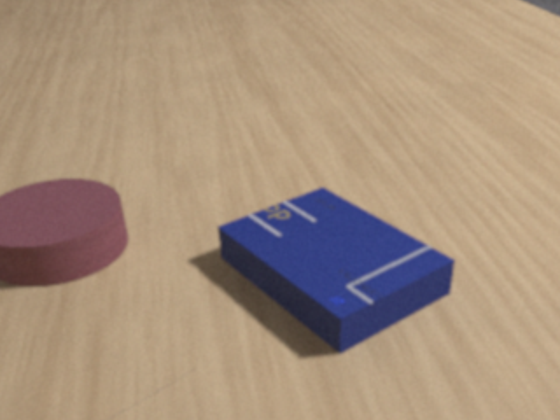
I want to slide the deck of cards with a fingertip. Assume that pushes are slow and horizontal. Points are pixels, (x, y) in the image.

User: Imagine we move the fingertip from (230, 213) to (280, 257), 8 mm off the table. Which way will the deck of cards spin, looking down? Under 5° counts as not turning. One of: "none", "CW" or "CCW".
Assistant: CCW
